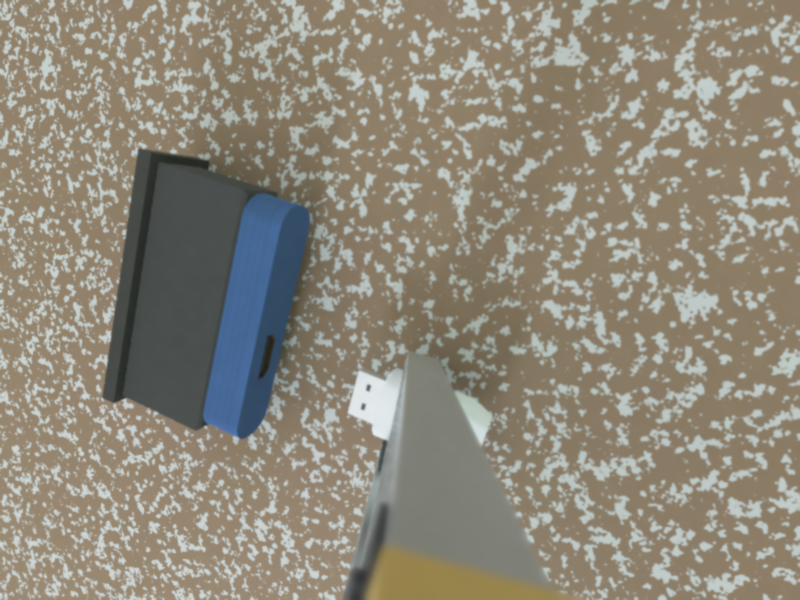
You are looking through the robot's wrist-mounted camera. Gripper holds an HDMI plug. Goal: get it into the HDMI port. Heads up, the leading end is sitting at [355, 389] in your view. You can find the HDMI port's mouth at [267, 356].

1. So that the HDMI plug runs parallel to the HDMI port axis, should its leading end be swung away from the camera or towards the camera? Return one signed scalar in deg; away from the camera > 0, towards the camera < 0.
1
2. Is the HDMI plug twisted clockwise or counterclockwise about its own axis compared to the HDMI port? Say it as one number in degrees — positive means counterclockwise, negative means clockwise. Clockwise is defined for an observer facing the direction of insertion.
3
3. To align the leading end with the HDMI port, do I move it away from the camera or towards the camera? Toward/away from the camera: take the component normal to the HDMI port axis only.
towards
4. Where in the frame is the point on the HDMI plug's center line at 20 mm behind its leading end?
[418, 415]
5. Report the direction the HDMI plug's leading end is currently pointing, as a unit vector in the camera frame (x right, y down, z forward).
[-0.91, -0.33, 0.24]
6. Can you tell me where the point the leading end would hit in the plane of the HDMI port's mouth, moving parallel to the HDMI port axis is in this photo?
[270, 353]
